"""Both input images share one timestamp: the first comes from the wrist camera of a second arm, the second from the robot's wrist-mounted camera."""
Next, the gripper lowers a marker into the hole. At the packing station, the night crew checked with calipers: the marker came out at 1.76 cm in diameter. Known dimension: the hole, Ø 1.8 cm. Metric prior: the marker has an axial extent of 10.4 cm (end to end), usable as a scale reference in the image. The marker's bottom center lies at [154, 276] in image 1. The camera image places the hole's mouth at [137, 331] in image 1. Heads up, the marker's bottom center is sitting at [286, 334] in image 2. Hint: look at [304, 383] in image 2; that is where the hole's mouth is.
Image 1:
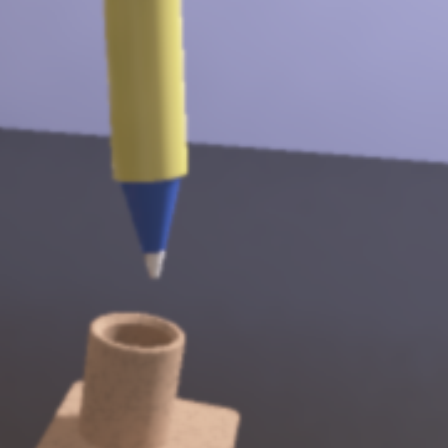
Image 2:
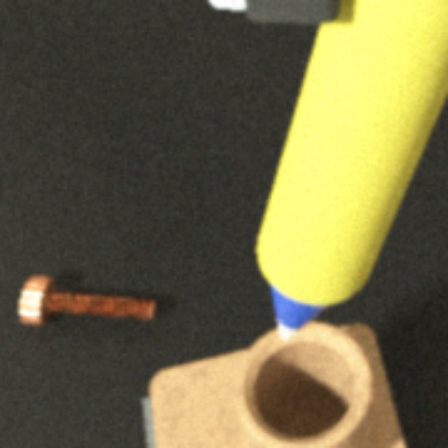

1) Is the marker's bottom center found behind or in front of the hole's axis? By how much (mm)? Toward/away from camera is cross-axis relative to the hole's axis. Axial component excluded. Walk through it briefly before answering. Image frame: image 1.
Image 1: bottom at [154, 276], hole at [137, 331]
Image 2: bottom at [286, 334], hole at [304, 383]
Let g be the gap along the axis, d the offset away from image 1's camera, and s the offset to the right in image 1
s ≈ 2.4 mm
In image 1 it looks 14.1 mm out along the axis: 0.92 g + 0.39 d = 14.1
In image 2 it looks 7.9 mm out along the axis: 0.44 g - 0.86 d - 0.28 s = 7.9
Solving: g = 16.1 mm, d = -1.7 mm
So: In front, 1.7 mm
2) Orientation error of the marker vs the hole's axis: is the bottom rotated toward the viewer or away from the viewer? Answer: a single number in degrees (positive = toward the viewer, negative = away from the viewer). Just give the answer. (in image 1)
+5
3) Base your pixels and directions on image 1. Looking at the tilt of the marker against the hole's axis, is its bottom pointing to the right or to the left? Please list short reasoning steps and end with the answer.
Bottom at [154, 276]
50 mm back along its center line: [144, 73]
If it were straight, that would be at [183, 75]
The difference has a component of 39.0 px to the left
At about 4.35 px/mm, that's 39.0 / 4.35 = 9.0 mm
Its rear end leans asin(9.0 / 50) = 10° that way, so its bottom points to the right
So: Right
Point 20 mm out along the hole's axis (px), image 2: [303, 326]
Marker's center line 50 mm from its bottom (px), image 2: [350, 156]
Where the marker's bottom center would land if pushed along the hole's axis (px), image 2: [288, 379]
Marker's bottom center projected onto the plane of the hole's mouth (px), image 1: [146, 334]
